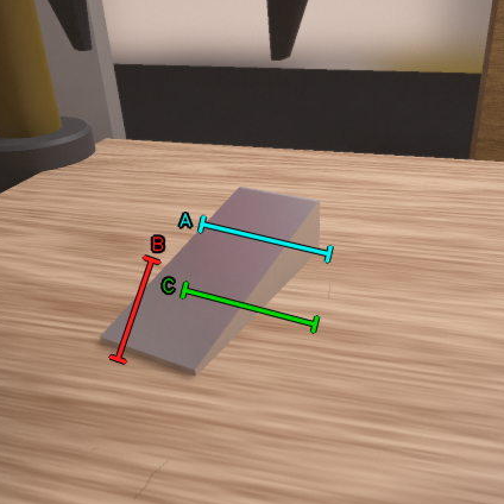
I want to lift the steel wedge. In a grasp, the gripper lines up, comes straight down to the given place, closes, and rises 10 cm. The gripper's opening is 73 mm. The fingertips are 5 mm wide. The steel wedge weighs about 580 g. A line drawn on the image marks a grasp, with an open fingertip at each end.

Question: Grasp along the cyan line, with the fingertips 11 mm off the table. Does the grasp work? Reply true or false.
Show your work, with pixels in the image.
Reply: Open fingertips: [202, 224] and [328, 254]
Way in: clear.
The fingers overlap it by 14 mm from their tips.
Width at the pads: 44 mm
Once gripped, the pads press on it head-on.
Weight: about 580 g
Center of mass: [240, 258], 20 mm horizontally from the middle of where it's gripped
The pads can hold that.
Answer: true
